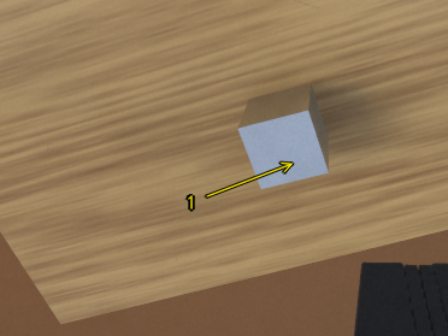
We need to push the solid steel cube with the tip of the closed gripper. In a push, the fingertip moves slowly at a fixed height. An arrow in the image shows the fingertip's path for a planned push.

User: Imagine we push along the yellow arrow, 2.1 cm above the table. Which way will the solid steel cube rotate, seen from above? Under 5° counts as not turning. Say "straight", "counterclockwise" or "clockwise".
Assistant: counterclockwise
